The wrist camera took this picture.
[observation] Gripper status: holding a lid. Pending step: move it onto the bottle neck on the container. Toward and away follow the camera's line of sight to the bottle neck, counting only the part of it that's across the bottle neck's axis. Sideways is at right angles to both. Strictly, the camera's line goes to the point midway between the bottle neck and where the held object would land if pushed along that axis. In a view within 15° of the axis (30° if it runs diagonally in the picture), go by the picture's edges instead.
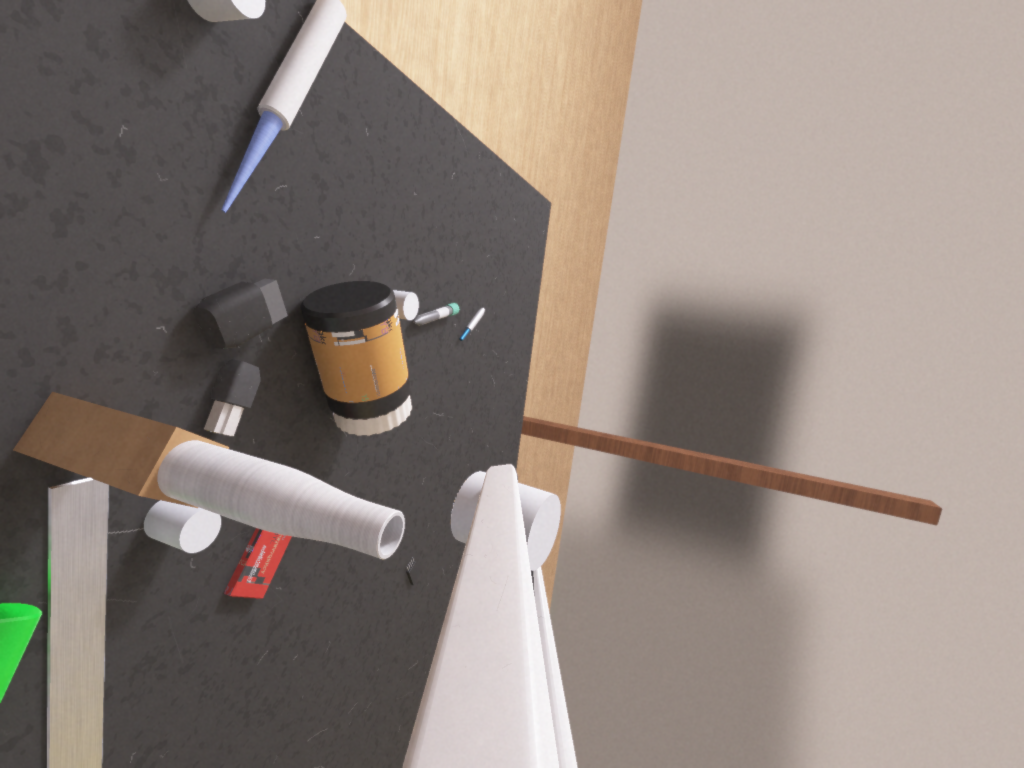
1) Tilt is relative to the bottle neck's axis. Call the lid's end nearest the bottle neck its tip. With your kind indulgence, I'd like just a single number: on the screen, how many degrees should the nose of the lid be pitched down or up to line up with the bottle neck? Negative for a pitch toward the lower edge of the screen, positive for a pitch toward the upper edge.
-4°
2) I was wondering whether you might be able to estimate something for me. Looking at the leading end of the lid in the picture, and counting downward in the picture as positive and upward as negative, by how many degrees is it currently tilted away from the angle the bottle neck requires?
-4°
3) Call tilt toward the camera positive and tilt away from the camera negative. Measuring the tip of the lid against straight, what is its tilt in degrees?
-9°
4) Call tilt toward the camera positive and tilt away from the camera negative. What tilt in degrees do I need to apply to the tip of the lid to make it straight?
+9°
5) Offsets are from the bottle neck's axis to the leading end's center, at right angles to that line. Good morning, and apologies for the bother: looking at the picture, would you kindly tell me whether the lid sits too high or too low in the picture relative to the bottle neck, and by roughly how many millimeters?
Too high, by 13.6 mm
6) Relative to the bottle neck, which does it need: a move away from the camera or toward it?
toward
